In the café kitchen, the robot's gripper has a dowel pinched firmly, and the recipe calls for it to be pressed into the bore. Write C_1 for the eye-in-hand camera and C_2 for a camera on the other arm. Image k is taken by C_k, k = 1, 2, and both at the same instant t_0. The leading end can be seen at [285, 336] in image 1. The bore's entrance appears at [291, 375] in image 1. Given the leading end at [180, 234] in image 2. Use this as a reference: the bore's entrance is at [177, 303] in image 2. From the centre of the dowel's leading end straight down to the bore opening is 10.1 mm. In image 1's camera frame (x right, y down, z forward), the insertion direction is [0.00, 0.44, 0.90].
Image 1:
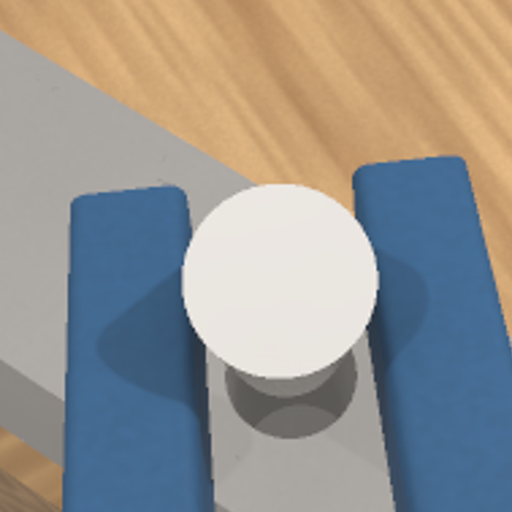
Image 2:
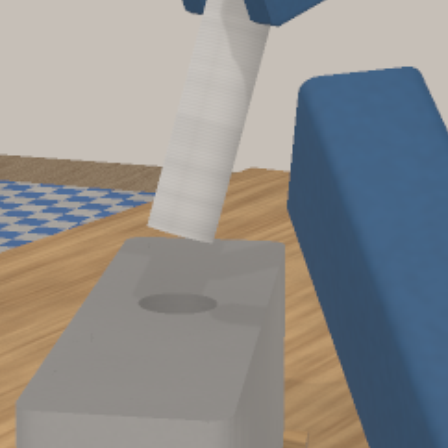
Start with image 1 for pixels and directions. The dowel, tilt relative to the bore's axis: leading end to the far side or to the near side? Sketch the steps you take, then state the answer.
Leading end at [285, 336]
50 mm back along its center line: [280, 283]
If it were straight, that would be at [248, 1]
The difference has a component of 261.4 px to the near side
At about 17.16 px/mm, that's 261.4 / 17.16 = 15.2 mm
Its tail end leans asin(15.2 / 50) = 18° that way, so its leading end points to the far side
So: Far side

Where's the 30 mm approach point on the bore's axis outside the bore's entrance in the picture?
[275, 231]

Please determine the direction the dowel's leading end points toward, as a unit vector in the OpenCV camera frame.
[-0.04, 0.14, 0.99]

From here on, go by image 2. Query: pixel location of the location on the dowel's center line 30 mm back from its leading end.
[234, 29]

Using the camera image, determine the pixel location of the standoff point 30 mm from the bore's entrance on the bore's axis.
[177, 95]

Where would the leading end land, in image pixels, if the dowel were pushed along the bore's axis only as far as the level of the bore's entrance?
[180, 303]

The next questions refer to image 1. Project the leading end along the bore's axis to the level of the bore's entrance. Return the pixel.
[290, 378]
